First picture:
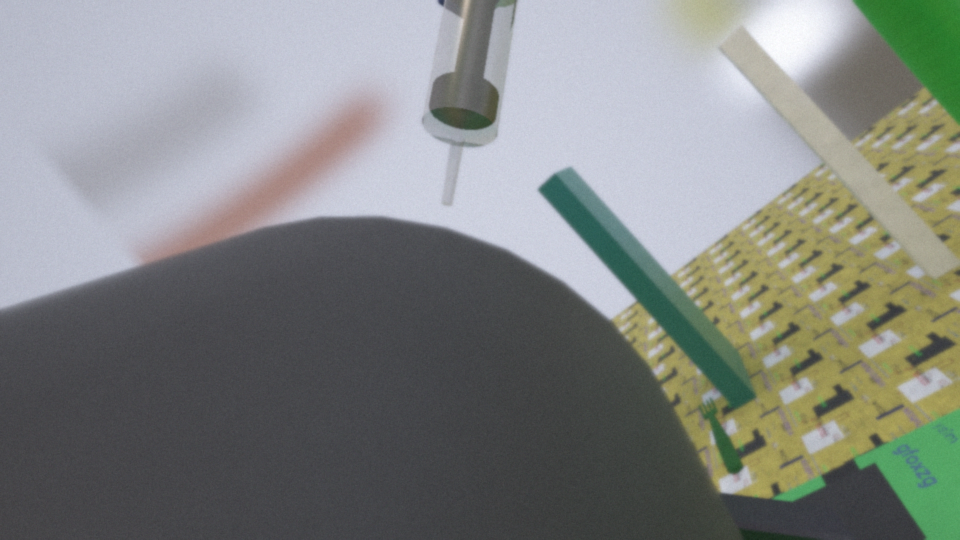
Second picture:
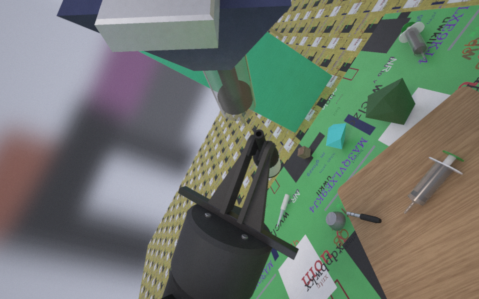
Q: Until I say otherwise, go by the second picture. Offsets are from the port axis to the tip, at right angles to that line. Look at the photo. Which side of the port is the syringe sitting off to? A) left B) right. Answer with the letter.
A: A
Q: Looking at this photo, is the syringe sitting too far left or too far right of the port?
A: It's sitting too far left.
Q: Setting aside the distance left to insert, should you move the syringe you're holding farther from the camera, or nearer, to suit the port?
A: Nearer
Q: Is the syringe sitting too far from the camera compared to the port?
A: Yes
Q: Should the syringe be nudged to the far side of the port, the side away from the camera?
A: No
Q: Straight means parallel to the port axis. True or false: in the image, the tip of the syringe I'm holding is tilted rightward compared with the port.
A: False
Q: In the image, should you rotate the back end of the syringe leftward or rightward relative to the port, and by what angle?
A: Leftward, 2°
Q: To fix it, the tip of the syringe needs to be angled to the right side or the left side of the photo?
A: It needs to be angled to the right side.
